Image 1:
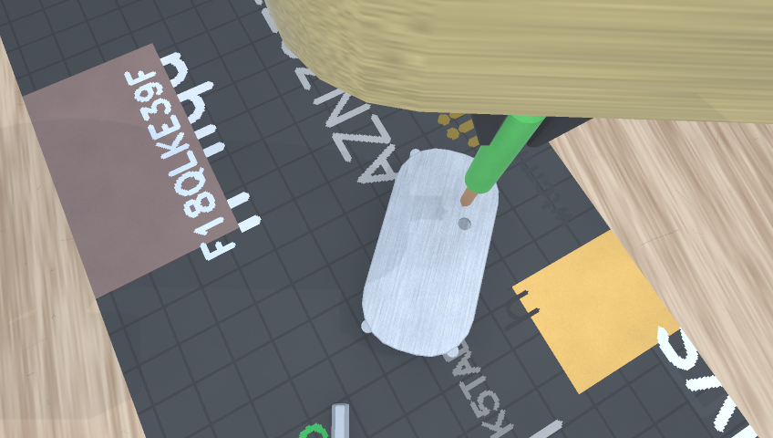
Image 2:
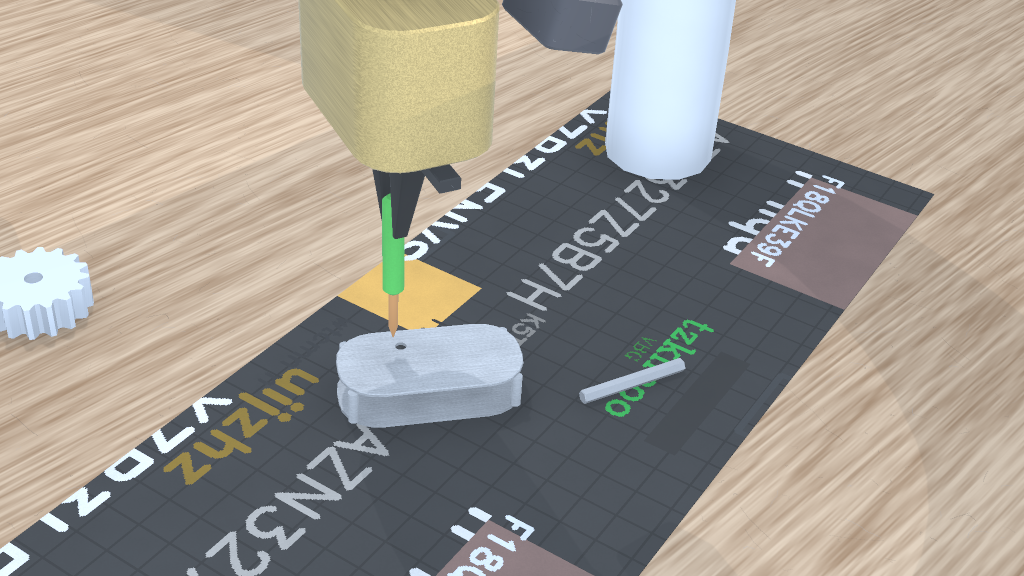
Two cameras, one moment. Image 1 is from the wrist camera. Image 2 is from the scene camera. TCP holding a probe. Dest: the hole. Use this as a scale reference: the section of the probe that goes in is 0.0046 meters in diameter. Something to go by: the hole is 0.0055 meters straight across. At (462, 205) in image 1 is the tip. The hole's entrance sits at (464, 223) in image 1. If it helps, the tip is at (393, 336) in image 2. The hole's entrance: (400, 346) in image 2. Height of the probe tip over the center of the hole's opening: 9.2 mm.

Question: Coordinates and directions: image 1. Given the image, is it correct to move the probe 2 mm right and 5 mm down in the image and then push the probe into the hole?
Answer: Yes. It's already straight, so go ahead.
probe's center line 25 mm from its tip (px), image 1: (476, 183)
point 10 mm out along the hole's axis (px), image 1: (469, 217)
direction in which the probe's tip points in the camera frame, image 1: [-0.02, 0.28, 0.96]
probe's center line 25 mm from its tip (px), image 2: (393, 294)
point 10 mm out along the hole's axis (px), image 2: (400, 329)
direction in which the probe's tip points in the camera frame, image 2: [-0.06, 0.80, 0.60]
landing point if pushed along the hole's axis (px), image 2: (393, 351)
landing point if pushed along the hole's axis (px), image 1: (458, 212)
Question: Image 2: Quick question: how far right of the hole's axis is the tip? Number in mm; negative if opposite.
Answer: -4
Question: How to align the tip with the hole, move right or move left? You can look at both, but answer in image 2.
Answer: right
